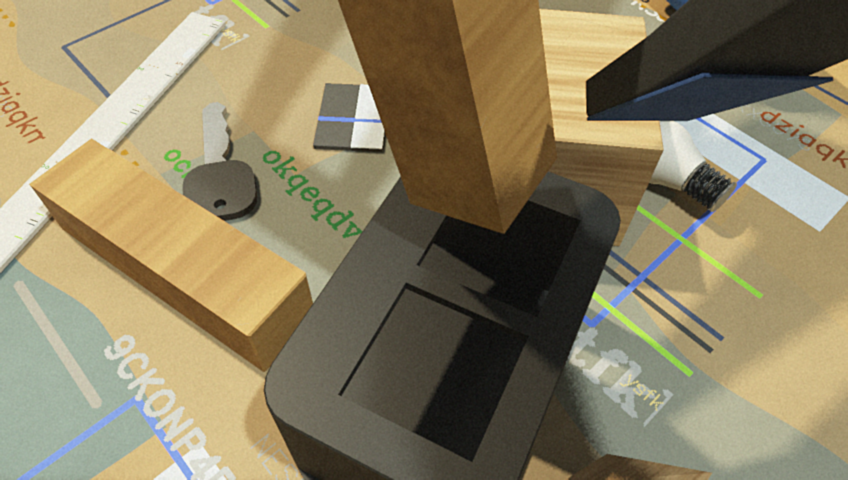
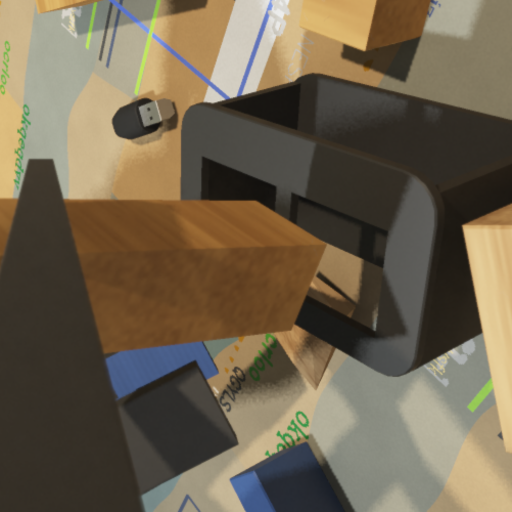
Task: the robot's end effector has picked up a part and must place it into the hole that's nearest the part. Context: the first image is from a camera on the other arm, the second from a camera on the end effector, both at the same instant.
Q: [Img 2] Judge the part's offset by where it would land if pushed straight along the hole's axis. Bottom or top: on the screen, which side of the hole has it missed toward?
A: top
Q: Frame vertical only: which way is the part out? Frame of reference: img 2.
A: Toward the top
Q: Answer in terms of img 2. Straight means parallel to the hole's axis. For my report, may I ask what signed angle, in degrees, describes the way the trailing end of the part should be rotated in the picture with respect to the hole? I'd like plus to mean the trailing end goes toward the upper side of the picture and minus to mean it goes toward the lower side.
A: -12.3°
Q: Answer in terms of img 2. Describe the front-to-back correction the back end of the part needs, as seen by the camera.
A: Leaning away from the camera
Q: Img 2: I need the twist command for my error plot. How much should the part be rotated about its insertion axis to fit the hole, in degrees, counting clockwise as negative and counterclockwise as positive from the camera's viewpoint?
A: 6.8°
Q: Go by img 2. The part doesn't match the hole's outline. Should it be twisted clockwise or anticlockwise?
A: anticlockwise
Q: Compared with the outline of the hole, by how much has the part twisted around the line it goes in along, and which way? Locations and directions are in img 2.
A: Clockwise, 6.8°.
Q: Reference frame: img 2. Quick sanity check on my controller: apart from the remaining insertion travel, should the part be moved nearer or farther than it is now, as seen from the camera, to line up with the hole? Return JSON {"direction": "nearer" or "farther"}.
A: {"direction": "farther"}
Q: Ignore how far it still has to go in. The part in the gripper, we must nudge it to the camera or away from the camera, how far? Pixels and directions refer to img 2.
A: Away from the camera, 2.8 mm.
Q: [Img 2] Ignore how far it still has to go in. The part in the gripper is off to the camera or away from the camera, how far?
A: To the camera, 2.8 mm.
